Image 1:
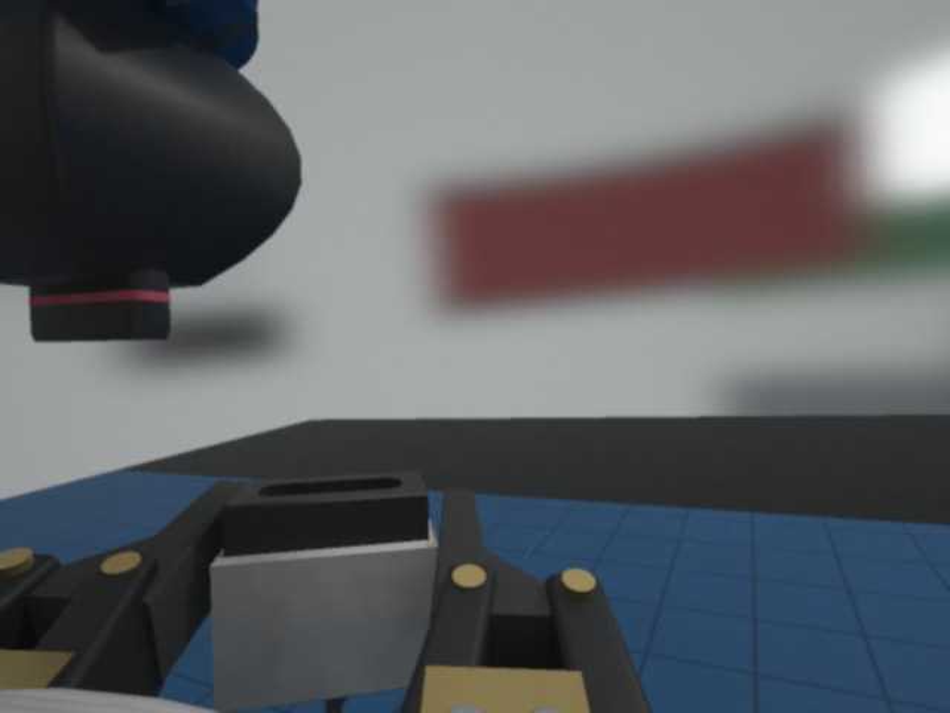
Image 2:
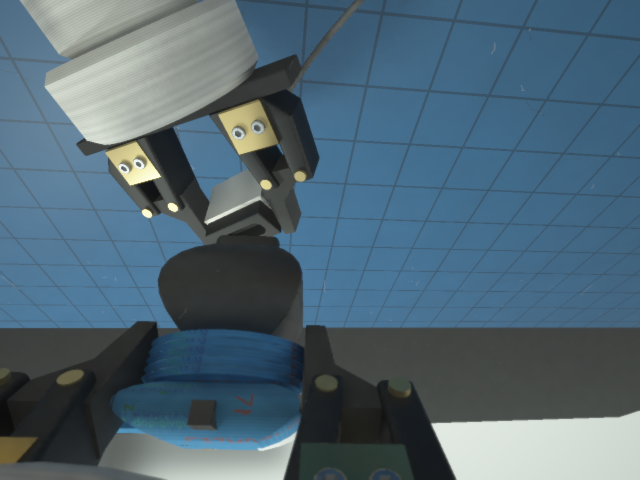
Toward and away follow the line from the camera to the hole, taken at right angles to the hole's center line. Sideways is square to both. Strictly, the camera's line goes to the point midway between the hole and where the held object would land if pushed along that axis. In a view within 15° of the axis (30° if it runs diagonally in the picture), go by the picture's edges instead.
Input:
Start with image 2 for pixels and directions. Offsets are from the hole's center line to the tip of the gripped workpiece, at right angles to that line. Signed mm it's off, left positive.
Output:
-2.7 mm

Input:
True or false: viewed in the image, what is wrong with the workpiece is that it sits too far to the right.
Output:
True

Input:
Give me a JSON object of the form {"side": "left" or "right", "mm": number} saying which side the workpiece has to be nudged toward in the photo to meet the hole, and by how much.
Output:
{"side": "left", "mm": 2.7}

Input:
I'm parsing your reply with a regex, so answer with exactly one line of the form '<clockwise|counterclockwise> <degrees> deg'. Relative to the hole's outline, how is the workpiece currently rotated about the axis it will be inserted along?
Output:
clockwise 34 deg

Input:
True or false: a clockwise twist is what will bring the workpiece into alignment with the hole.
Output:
False

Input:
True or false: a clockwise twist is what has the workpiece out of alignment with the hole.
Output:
True

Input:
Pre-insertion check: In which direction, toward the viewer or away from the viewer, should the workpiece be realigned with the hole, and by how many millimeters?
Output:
Away from the viewer, 33.7 mm
